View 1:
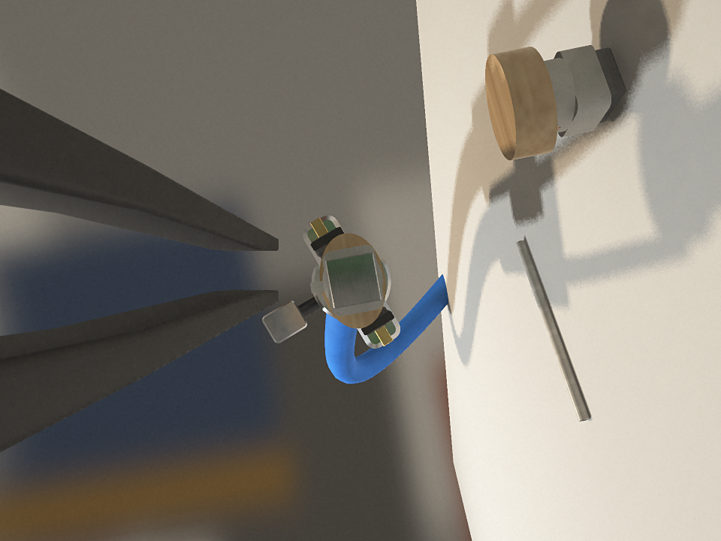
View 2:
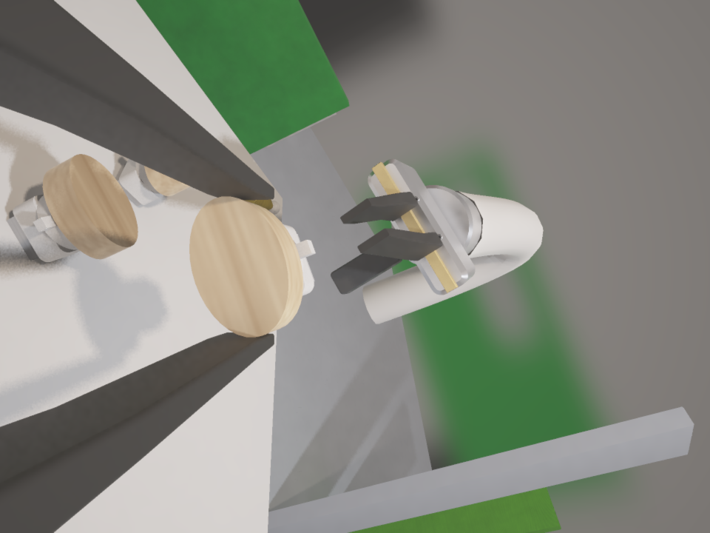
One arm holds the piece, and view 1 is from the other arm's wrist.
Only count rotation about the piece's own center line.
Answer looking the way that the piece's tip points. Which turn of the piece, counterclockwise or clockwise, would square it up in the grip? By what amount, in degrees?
21 degrees clockwise

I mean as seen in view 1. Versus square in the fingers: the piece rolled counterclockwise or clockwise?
Clockwise
